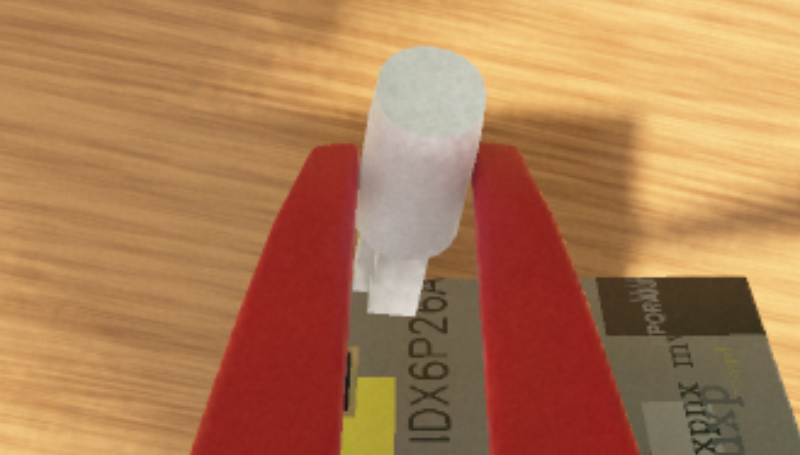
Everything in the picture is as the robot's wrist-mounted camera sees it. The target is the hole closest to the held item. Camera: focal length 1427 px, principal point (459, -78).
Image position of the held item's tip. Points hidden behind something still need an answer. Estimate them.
(392, 279)
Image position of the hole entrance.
(323, 381)
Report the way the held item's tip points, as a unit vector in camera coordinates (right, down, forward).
[-0.15, 0.74, 0.65]
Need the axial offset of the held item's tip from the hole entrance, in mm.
14.7 mm
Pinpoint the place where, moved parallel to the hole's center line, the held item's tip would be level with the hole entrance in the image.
(392, 363)
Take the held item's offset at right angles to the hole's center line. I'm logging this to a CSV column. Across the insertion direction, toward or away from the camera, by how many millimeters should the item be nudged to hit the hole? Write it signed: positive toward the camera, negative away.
3.0
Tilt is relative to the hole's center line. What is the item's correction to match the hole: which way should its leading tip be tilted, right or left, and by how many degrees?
Right, 7 degrees
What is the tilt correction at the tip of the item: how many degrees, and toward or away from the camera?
19° toward the camera
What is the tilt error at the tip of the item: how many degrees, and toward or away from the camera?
19° away from the camera
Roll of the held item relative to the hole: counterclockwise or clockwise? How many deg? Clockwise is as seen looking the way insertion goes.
0°
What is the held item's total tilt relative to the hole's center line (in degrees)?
20°
